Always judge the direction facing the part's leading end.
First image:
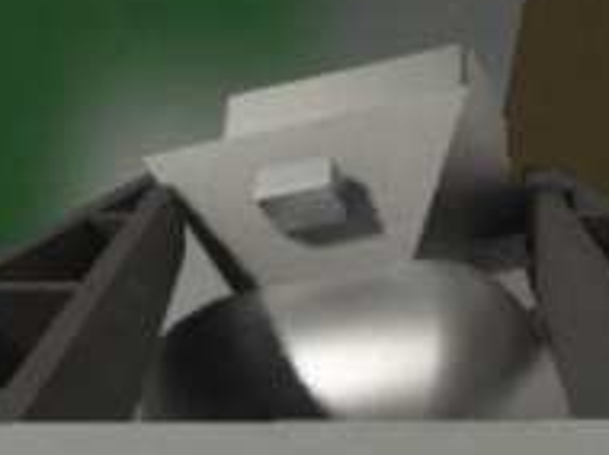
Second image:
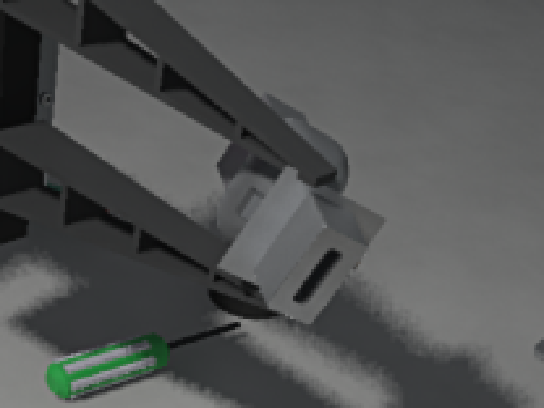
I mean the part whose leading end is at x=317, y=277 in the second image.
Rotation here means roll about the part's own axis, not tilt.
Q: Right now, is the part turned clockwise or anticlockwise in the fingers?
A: Clockwise
